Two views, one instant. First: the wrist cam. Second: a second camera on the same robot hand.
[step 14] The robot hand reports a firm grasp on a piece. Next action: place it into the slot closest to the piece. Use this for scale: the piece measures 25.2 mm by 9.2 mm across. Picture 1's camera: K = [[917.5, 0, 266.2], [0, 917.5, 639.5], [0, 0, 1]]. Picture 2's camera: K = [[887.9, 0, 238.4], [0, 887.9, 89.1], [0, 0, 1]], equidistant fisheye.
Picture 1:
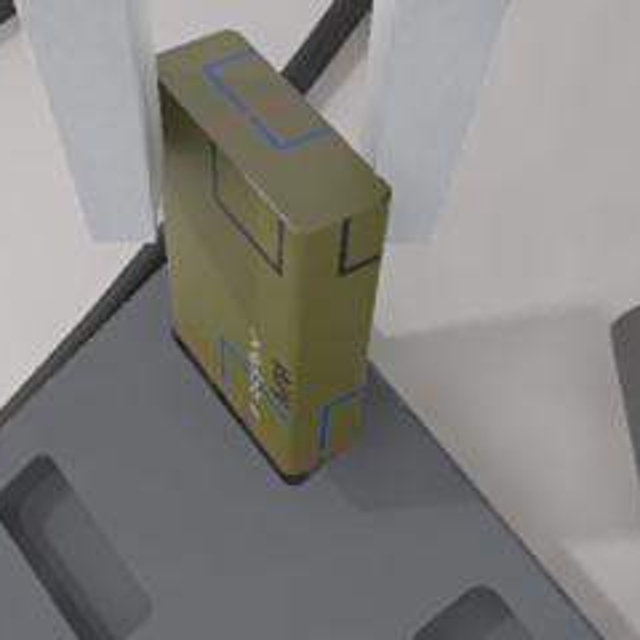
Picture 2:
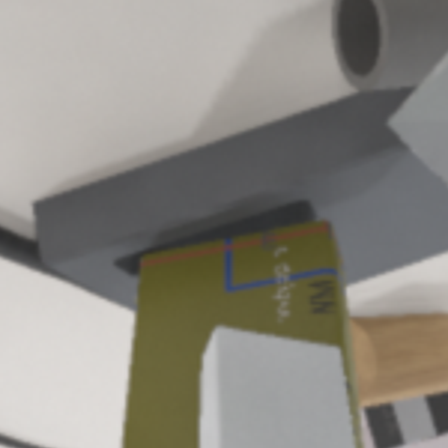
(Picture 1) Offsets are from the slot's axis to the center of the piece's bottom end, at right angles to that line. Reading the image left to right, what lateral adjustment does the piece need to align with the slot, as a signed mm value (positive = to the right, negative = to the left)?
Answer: -2 mm

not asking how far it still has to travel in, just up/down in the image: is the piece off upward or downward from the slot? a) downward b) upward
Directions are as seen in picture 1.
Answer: a

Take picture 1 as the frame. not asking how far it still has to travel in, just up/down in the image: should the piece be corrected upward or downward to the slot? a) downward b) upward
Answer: b

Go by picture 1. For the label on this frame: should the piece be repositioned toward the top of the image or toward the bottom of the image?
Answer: Top

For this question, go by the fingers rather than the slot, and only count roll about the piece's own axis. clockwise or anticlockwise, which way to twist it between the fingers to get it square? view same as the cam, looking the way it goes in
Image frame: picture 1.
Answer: clockwise

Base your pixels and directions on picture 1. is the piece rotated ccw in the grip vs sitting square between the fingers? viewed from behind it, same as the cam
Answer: yes

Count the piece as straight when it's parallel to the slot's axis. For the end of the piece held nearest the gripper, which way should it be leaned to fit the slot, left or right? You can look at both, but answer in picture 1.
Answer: left

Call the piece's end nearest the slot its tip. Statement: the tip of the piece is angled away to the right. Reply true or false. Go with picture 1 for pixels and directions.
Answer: false

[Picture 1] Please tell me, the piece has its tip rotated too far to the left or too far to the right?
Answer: Too far to the left.

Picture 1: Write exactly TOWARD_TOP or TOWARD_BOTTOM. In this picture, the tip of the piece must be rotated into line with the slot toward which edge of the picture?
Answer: TOWARD_TOP

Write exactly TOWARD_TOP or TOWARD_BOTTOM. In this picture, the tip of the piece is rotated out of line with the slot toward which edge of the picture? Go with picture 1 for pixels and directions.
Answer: TOWARD_BOTTOM

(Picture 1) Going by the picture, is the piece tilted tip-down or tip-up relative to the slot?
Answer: tip-down
